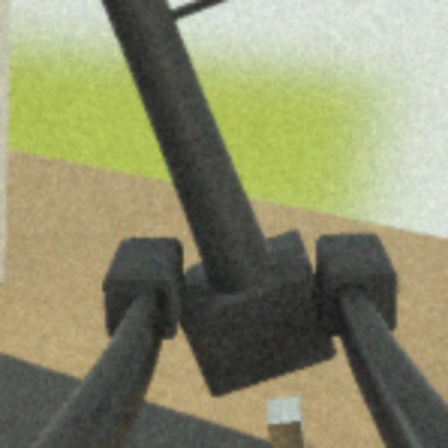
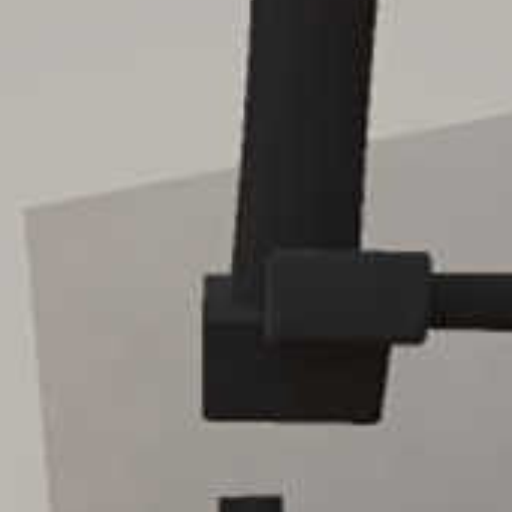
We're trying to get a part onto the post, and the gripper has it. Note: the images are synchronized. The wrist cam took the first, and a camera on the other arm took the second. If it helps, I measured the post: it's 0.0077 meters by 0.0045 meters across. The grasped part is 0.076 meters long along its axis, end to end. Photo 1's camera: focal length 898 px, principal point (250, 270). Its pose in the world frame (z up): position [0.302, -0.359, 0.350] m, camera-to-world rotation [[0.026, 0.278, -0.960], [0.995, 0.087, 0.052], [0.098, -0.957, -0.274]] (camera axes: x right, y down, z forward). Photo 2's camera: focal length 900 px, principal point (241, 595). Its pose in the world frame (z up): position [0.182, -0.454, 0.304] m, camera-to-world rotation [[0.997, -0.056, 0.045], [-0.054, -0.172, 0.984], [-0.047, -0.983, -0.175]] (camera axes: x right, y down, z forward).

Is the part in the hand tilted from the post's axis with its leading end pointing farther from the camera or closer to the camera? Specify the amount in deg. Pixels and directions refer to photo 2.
Farther, 11 degrees
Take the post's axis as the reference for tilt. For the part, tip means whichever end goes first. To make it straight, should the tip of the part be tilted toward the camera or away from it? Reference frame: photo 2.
The tip should be tilted 11° toward the camera.
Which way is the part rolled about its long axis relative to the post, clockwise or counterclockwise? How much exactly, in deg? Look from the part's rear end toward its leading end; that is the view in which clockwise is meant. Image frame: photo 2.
Counterclockwise, 2 degrees
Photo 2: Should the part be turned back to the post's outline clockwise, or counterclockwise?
clockwise
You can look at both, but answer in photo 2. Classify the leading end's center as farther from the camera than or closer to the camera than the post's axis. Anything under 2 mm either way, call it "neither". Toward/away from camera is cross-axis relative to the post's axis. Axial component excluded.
neither
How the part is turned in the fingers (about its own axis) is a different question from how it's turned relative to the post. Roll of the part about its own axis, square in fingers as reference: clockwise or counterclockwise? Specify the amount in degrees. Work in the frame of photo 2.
0 degrees
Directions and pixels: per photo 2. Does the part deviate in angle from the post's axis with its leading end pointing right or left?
Left
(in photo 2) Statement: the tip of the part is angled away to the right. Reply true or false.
false
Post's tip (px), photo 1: (283, 410)
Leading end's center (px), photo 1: (271, 346)
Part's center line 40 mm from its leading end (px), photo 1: (154, 51)
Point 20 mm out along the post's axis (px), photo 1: (260, 273)
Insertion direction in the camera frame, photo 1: [0.17, 0.95, 0.28]
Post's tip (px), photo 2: (250, 489)
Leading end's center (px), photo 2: (287, 393)
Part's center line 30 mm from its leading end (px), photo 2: (307, 97)
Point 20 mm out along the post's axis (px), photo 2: (246, 317)
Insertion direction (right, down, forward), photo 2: [0.03, 0.90, 0.43]
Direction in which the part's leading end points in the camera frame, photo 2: [-0.04, 0.81, 0.59]
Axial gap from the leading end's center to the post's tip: 11.4 mm
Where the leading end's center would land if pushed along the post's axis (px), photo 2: (287, 488)
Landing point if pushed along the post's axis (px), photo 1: (285, 424)
